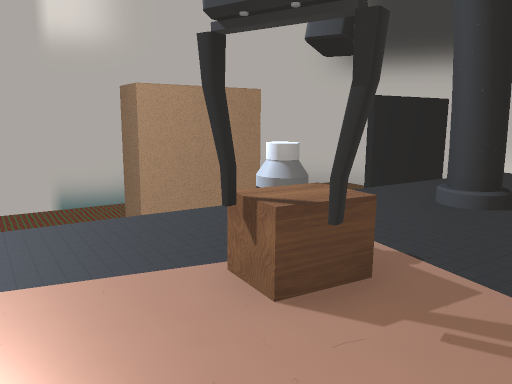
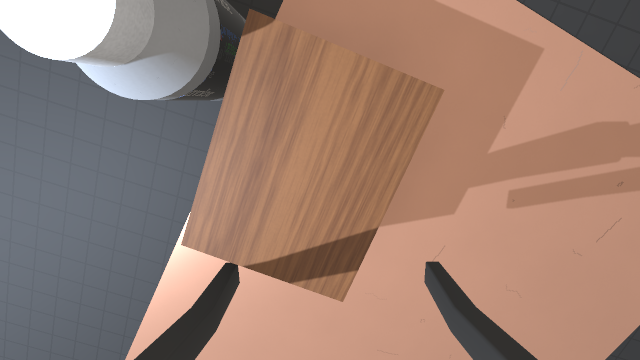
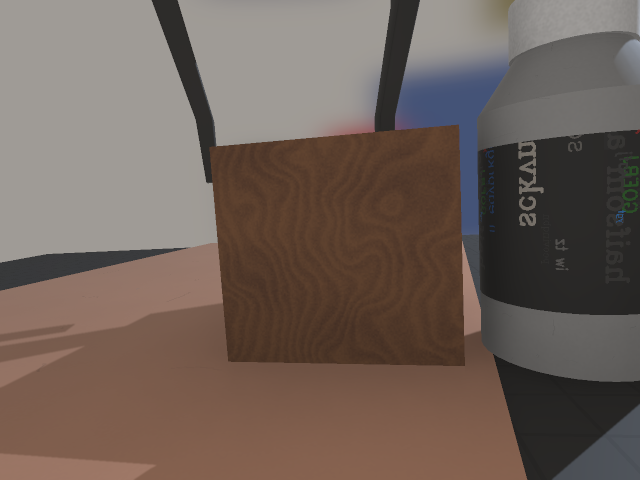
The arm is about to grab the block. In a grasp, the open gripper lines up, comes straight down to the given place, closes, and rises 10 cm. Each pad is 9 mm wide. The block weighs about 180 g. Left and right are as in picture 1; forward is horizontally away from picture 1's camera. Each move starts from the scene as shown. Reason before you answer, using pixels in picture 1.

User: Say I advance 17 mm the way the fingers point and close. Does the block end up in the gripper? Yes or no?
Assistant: Open fingertips: (232, 230) and (330, 251)
Their height above the table: 36 mm
Way in: clear.
The fingers overlap it by 23 mm from their tips.
They only catch its edge, so the first finger pushes it aside.
Answer: No

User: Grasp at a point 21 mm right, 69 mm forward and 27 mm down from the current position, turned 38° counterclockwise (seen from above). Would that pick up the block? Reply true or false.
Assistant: Open fingertips: (253, 227) and (345, 227)
Their height above the table: 26 mm
Way in: clear.
The fingers overlap it by 33 mm from their tips.
They meet a corner or a slope.
That's too steep for friction to hold.
Answer: false

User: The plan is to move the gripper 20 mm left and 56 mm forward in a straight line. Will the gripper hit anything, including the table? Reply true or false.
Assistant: Path of the gripper's tip: (277, 213) to (246, 196)
Height above the table: 53 mm to 53 mm
After 19 mm, a finger hits the block at (228, 199).
Answer: true
